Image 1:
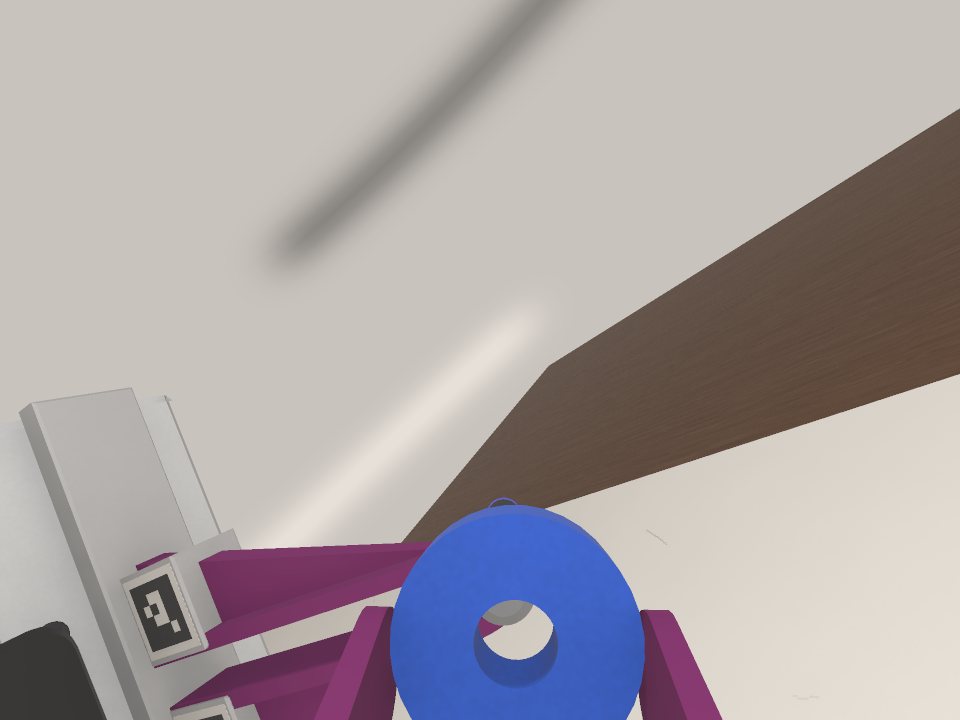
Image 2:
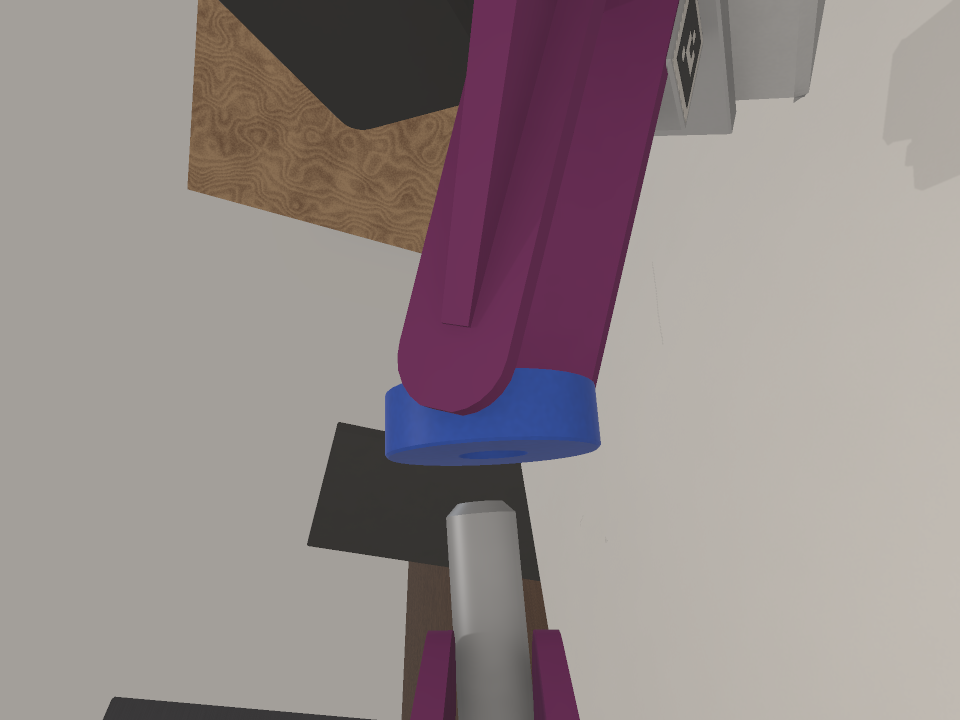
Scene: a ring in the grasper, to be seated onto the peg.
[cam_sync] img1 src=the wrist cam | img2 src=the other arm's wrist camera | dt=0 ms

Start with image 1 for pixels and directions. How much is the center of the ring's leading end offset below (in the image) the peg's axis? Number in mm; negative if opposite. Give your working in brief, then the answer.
Leading end at (515, 620), peg at (503, 594)
Gap along the axis ≈ 5.2 mm
Pushed straight on, it lands at (514, 607)
Its miss has a component of 13.6 px down in the image
Scale that way ≈ 9.18 px/mm
Offset = 13.6 / 9.18 = 1.5 mm
=> +1.5
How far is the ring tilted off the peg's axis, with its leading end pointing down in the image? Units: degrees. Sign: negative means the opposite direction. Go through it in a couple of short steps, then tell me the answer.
Leading end at (515, 620)
10 mm back along its center line: (515, 656)
If it were straight, that would be at (517, 651)
The difference has a component of 5.5 px down in the image
At about 11.99 px/mm, that's 5.5 / 11.99 = 0.5 mm
Its tail end leans asin(0.5 / 10) = 3° that way, so its leading end points up in the image
=> -3
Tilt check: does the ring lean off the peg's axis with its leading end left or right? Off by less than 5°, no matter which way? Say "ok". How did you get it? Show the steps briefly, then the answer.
Leading end at (515, 620)
10 mm back along its center line: (515, 656)
If it were straight, that would be at (517, 651)
The difference has a component of 2.5 px left
At about 11.25 px/mm, that's 2.5 / 11.25 = 0.2 mm
Its tail end leans asin(0.2 / 10) = 1° that way, so its leading end points right
=> ok
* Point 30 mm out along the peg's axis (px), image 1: (502, 701)
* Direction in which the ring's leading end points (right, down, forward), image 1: [0.06, 0.11, 0.99]
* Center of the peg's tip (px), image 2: (479, 502)
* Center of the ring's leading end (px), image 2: (493, 454)
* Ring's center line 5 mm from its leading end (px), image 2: (490, 411)
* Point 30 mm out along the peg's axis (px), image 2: (460, 256)
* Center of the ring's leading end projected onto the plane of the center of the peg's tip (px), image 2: (497, 501)
